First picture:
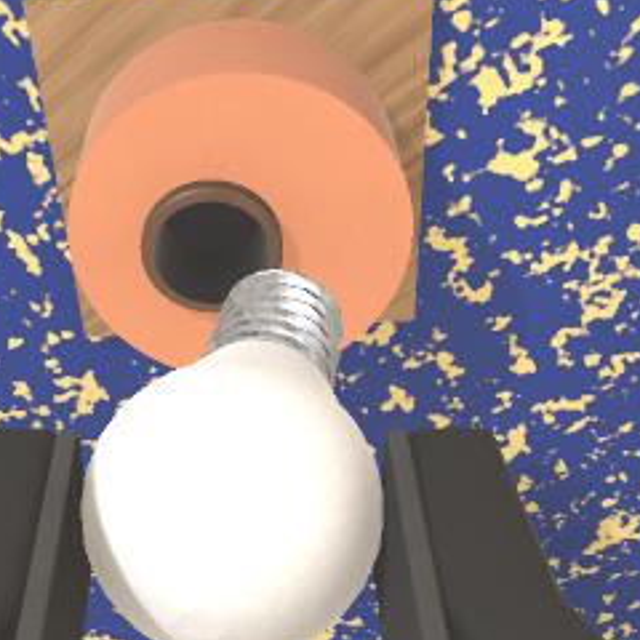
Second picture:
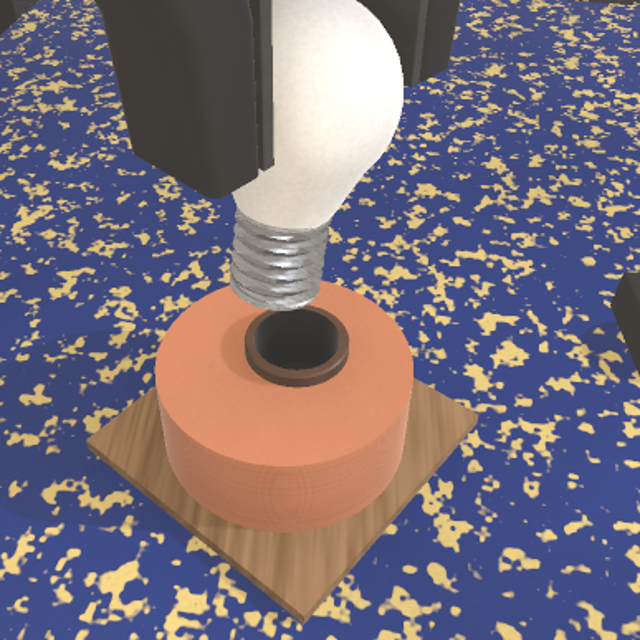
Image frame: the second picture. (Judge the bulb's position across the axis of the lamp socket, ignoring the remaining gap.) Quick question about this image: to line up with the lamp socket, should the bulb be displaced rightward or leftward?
It should be displaced rightward.
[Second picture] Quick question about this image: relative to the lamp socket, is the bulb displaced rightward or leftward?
It's displaced leftward.
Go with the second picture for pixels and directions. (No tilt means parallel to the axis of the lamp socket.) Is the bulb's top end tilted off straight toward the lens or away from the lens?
Away from the lens, 8 degrees.
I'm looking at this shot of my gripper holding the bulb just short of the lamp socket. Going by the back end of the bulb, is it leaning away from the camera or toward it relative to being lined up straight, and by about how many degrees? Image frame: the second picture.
Away from the camera, 8°
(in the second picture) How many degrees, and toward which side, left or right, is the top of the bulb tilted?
7 degrees, right
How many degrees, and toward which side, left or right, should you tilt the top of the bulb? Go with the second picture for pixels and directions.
7 degrees, left
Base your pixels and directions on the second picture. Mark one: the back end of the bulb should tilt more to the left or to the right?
left
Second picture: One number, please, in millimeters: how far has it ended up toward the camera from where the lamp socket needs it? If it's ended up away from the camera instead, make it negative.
+9.6 mm
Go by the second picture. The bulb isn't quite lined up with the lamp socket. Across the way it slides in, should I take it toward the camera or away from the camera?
away
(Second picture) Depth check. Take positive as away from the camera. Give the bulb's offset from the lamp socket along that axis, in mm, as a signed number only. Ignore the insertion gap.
-9.6
